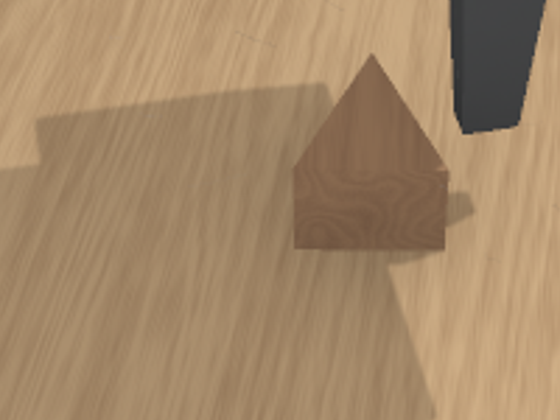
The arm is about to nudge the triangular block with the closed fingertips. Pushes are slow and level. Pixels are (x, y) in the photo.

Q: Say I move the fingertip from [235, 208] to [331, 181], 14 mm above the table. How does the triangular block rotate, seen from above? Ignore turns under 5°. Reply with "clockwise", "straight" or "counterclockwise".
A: counterclockwise
